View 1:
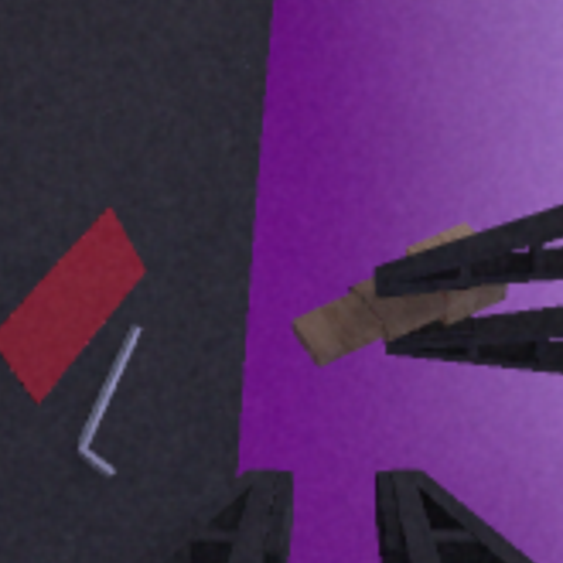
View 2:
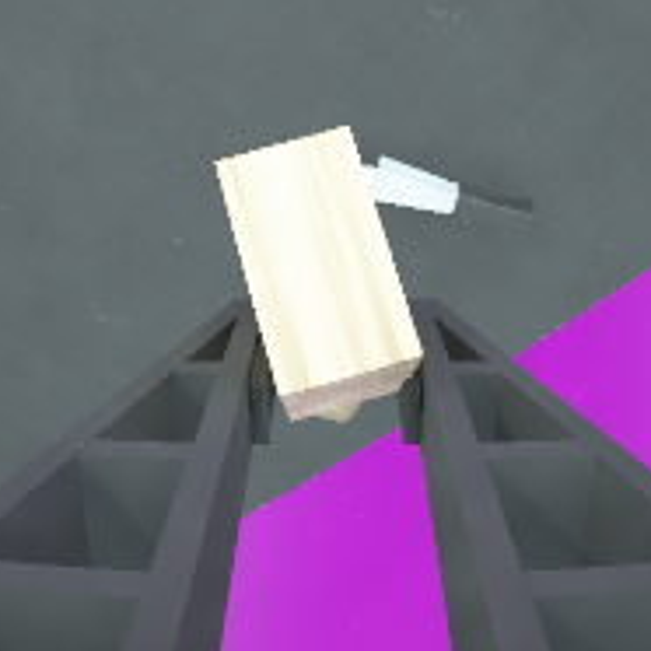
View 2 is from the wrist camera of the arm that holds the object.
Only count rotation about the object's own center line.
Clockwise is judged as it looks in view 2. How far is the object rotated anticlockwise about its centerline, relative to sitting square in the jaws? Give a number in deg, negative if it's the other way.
16
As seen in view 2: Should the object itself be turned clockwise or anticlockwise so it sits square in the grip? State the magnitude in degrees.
clockwise, 16 deg
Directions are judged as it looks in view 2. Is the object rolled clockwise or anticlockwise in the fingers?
anticlockwise
